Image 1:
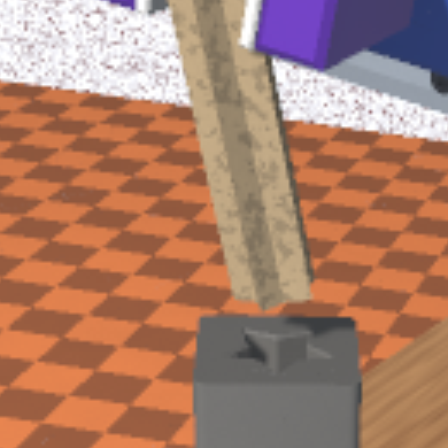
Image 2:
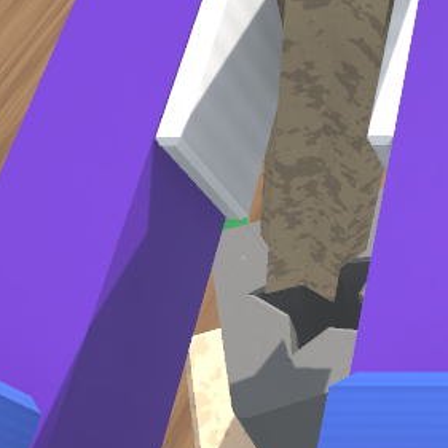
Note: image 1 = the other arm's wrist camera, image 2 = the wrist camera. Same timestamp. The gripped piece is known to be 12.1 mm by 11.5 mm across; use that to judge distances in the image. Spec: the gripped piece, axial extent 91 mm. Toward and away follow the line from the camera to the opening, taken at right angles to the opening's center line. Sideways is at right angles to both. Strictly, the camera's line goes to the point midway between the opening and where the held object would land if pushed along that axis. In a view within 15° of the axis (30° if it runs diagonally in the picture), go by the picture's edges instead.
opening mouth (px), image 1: [278, 348]
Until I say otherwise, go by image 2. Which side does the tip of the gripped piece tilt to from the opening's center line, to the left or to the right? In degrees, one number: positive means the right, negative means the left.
-11
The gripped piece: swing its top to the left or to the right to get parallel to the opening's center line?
left
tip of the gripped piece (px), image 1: [278, 294]
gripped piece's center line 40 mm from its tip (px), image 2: [338, 41]
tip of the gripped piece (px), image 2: [310, 257]
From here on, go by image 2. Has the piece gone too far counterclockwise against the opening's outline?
No
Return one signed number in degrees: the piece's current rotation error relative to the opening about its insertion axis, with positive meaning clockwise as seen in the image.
22
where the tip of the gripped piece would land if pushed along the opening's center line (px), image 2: [320, 288]
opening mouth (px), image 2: [321, 293]
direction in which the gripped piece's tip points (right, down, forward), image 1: [0.10, 0.87, 0.49]
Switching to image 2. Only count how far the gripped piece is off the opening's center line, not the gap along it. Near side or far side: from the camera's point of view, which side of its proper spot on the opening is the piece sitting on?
Far side
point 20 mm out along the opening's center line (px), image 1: [278, 219]
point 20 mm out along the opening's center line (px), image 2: [297, 218]
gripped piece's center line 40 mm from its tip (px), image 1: [220, 17]
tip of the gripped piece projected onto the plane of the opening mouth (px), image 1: [278, 350]
